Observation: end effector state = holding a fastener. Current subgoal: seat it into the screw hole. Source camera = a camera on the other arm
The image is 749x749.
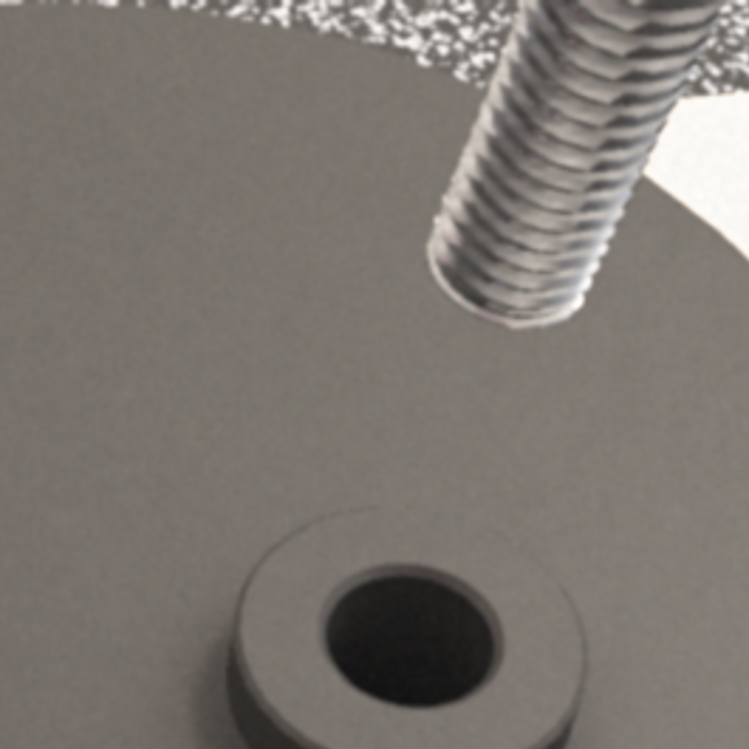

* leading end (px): (503, 270)
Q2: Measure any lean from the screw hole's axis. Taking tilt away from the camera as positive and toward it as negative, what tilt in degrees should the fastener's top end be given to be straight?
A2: +3.0°
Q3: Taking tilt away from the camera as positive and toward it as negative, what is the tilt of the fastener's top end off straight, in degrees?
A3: -3.0°
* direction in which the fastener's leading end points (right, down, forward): [-0.14, 0.53, 0.84]
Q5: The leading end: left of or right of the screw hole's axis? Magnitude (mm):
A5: right, 0.5 mm
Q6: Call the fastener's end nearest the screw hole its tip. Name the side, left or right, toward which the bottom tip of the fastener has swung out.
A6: left
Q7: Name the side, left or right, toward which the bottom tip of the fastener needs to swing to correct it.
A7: right
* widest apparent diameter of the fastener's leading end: 161 px
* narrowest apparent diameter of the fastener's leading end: 113 px
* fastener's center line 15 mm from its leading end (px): (611, 28)
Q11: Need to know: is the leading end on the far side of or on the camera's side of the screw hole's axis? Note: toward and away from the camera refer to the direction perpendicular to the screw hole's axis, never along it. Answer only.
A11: far side
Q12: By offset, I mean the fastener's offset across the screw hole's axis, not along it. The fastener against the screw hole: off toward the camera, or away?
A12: away
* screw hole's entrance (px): (411, 634)
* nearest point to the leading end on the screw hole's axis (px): (488, 294)
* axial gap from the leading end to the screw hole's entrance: 25.8 mm
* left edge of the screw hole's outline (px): (327, 616)
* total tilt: 8.6°
